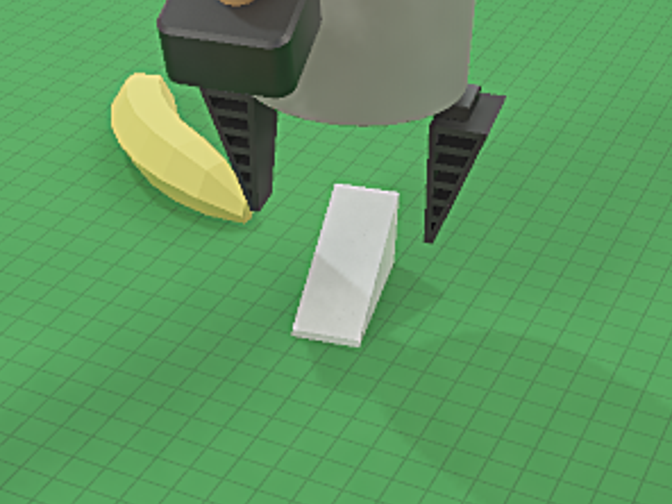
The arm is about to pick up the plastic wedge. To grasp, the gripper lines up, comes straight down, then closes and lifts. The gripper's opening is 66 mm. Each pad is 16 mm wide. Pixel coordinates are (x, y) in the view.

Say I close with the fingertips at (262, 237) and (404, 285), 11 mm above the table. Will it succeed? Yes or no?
Yes
